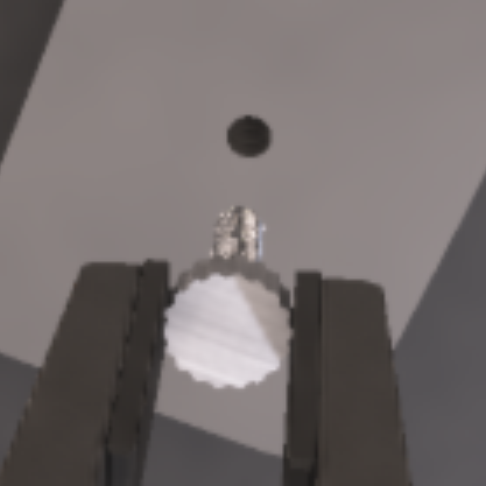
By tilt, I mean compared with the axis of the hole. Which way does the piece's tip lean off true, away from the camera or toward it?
Away

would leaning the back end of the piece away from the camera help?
yes

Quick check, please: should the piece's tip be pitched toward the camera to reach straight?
Yes
